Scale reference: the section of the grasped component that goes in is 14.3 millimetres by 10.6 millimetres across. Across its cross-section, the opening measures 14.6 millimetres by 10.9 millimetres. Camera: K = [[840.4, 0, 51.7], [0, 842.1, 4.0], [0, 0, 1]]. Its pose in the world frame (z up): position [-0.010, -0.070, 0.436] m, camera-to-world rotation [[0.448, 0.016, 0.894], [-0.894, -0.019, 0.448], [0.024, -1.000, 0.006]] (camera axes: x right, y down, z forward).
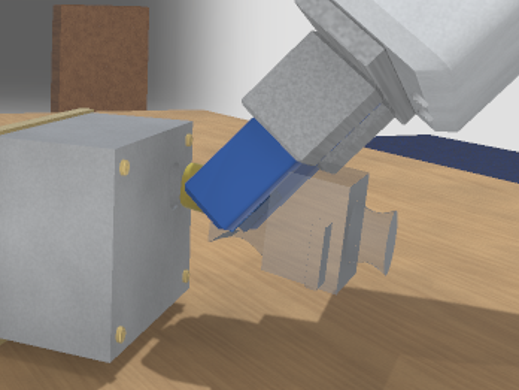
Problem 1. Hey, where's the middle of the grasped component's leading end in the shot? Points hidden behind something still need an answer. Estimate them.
(188, 184)
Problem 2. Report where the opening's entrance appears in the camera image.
(175, 185)
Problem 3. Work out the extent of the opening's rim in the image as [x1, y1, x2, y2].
[169, 162, 180, 209]
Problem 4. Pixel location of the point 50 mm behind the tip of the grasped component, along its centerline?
(350, 231)
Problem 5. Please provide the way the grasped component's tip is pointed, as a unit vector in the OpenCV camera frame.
[-0.81, -0.14, 0.57]
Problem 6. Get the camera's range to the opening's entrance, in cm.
26.8 cm
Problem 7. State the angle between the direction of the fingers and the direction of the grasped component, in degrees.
58°
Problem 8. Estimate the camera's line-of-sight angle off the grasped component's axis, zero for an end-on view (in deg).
67°
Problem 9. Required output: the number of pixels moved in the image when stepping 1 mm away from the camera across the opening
1.0
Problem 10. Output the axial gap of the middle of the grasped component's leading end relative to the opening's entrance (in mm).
2.8 mm
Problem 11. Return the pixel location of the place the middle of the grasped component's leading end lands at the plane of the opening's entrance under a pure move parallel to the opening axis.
(179, 183)
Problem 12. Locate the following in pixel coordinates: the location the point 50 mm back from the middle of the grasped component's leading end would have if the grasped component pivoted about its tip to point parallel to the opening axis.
(357, 204)
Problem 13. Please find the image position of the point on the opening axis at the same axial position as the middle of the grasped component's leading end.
(183, 186)
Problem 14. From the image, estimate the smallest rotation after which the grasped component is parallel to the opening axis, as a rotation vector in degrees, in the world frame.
[-7, 0, 8]
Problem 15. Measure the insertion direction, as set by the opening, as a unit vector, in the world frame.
[0.00, 1.00, 0.00]
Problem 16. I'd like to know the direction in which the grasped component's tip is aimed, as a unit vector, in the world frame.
[0.14, 0.98, 0.12]
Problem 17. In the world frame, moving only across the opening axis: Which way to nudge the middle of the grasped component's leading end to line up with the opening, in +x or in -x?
-x
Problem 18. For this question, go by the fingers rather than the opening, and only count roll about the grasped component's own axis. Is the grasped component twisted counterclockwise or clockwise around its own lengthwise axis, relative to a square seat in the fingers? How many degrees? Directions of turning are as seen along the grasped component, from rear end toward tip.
Counterclockwise, 17°
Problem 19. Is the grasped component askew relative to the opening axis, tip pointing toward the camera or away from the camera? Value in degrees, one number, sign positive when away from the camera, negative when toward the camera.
7
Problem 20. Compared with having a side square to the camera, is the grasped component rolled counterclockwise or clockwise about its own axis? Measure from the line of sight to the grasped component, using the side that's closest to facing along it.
Counterclockwise
